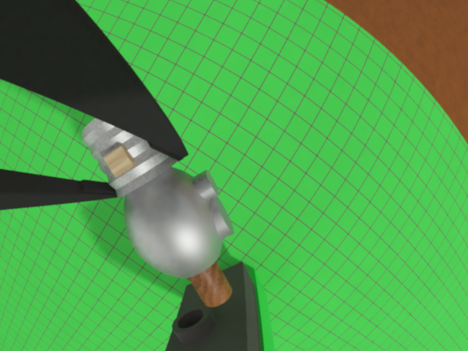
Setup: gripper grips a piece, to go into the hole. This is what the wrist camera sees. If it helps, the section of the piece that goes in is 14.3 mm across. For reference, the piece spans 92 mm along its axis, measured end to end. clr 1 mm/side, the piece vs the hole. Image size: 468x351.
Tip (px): (218, 296)
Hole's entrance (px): (190, 318)
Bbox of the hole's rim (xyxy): [177, 309, 203, 328]
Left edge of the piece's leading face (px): (205, 304)
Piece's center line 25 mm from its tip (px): (193, 254)
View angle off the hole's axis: 60°
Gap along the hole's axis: 16.9 mm
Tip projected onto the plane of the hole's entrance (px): (232, 322)
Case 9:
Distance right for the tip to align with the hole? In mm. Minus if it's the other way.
-17.7
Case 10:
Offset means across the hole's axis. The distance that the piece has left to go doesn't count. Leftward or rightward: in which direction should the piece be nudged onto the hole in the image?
Leftward
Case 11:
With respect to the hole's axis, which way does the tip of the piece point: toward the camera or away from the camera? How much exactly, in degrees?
3° away
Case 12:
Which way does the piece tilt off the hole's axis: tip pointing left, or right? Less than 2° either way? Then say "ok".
ok
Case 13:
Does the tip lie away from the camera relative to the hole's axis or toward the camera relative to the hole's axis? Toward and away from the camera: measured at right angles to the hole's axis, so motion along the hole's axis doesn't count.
Toward
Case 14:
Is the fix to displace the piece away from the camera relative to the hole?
Yes
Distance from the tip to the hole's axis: 31.1 mm
